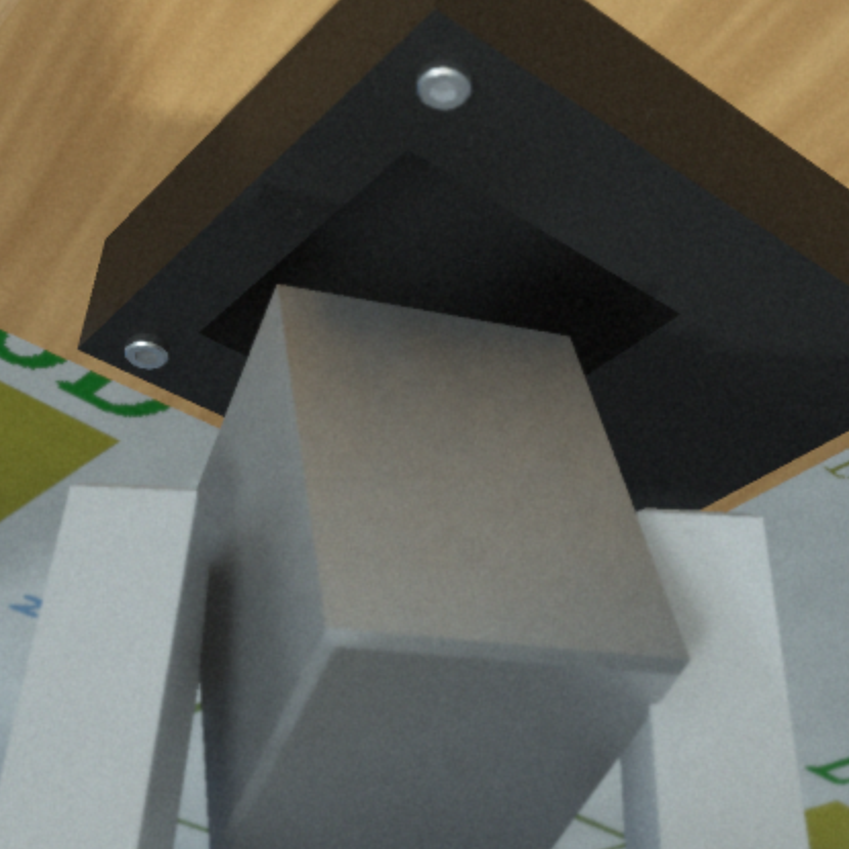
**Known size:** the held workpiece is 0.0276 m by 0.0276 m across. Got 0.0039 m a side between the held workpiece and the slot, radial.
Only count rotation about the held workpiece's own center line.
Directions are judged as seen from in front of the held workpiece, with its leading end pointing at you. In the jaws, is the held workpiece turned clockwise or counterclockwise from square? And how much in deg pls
19° counterclockwise
